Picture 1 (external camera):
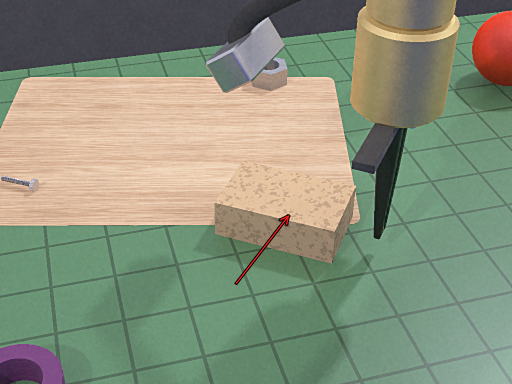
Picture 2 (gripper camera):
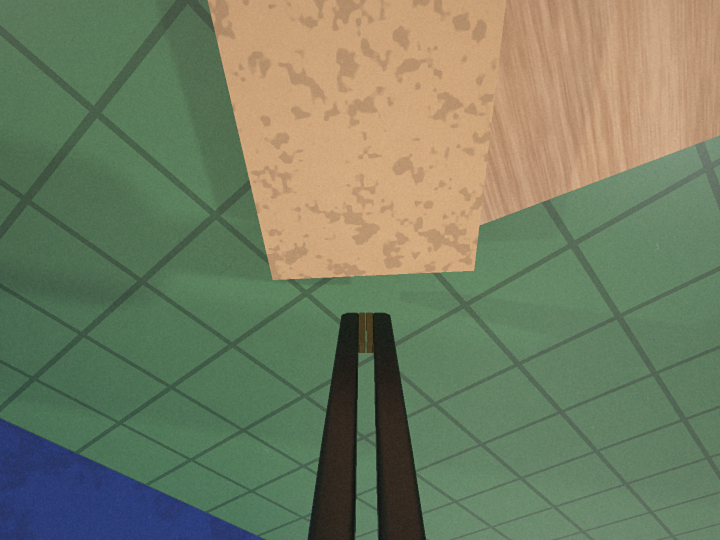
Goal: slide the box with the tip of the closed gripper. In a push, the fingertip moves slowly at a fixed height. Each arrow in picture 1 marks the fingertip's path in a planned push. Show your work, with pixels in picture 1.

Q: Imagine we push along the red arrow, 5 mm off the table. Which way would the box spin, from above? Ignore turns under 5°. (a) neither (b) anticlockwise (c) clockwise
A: Center of mass: (285, 209)
Path: (236, 283) to (288, 216)
The line of the push goes through the center of mass.
That leaves almost no lever to turn it.
Answer: a
